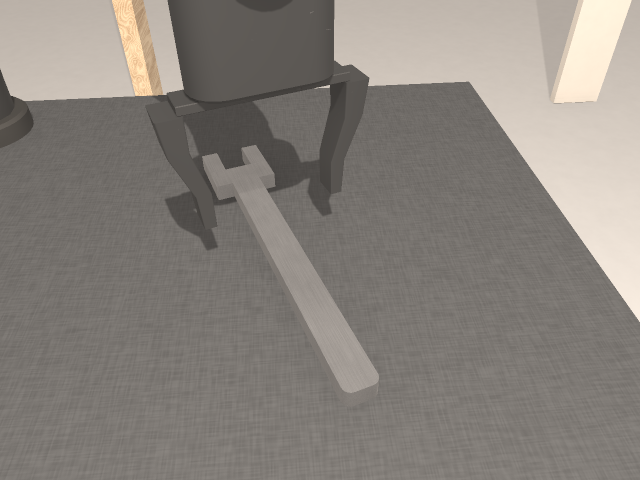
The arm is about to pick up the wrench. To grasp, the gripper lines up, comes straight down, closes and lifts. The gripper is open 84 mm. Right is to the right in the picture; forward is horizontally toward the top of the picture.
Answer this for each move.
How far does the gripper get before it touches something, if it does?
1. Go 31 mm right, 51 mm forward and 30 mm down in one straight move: About 54 mm
